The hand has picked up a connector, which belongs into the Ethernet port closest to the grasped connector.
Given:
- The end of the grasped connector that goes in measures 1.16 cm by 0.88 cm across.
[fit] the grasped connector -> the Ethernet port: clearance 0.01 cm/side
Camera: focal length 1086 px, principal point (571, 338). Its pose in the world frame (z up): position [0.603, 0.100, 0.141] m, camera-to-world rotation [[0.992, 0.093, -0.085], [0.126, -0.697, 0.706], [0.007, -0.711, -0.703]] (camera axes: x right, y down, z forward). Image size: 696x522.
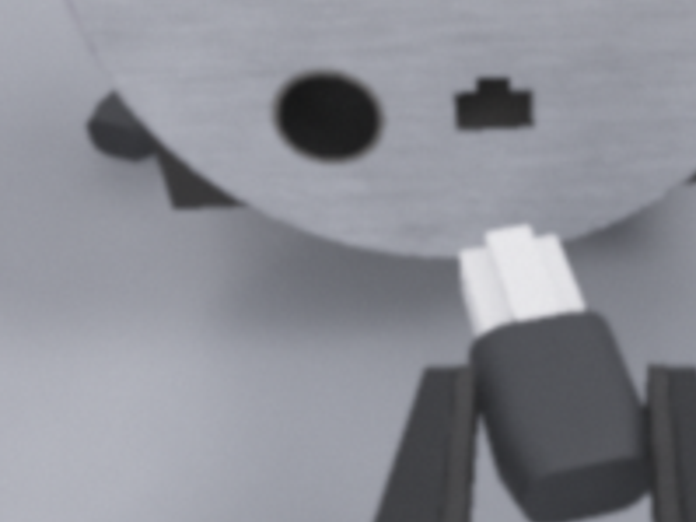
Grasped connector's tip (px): (508, 262)
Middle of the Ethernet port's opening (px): (494, 110)
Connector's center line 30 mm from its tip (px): (574, 453)
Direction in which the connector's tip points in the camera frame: [-0.27, -0.70, 0.66]
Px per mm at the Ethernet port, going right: 6.7
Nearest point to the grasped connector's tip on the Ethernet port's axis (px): (508, 282)
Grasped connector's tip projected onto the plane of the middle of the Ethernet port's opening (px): (493, 91)
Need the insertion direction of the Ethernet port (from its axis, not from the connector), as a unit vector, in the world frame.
[-0.22, 0.98, 0.00]
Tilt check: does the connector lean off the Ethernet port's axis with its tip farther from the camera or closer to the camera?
Closer
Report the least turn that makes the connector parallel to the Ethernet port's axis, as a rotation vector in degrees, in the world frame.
[-2, 0, -10]
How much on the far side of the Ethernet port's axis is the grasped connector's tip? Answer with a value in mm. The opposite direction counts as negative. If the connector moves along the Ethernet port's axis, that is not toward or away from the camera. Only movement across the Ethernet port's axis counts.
-3.2
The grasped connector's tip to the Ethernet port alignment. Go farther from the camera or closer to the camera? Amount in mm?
Farther, 3.2 mm
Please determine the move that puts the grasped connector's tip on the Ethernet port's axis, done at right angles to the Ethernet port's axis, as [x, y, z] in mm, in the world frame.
[-0.1, 0.0, -3.2]
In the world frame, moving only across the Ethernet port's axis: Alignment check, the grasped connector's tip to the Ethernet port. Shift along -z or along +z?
-z
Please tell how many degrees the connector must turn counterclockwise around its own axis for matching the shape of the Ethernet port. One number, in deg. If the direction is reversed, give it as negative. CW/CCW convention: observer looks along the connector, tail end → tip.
0
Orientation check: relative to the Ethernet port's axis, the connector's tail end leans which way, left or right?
Right
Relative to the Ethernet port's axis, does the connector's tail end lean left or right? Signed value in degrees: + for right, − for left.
10
